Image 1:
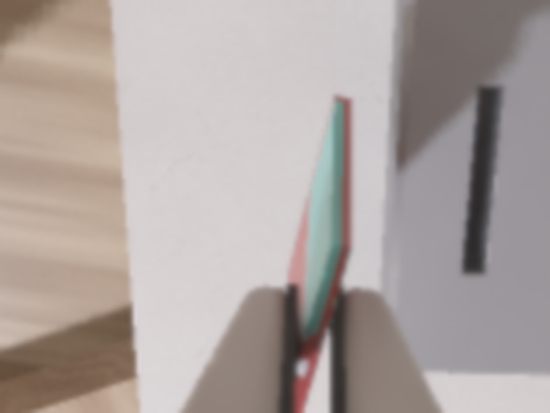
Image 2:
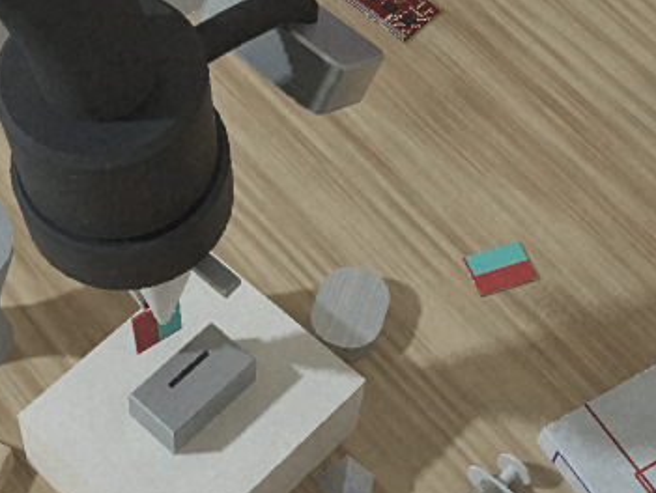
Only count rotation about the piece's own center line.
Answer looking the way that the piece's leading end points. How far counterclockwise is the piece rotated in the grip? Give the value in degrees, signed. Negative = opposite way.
-12
